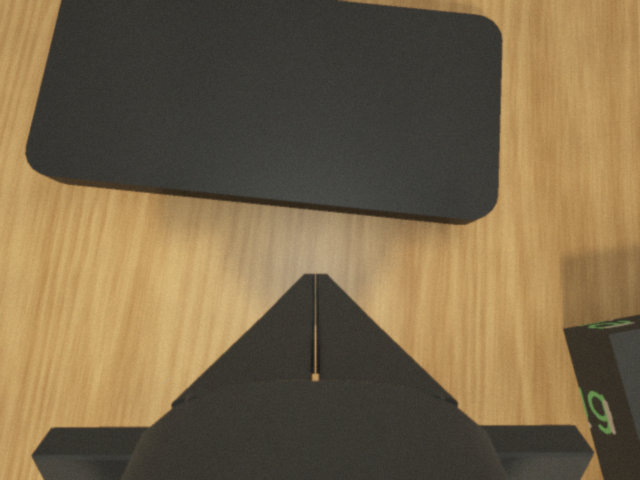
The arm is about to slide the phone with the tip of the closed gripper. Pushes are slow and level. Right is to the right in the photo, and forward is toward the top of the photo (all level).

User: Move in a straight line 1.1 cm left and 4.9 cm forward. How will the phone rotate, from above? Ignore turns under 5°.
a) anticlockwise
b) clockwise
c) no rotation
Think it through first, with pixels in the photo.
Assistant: The push goes from (315, 288) to (284, 145).
In the photo, it goes mostly up.
The center of mass is at (273, 98).
The push's line passes through the center of mass.
Pushing up, through the center of mass, slides it with almost no turn.
Answer: c

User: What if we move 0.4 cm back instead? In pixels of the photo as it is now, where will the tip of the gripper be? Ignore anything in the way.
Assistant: (315, 301)
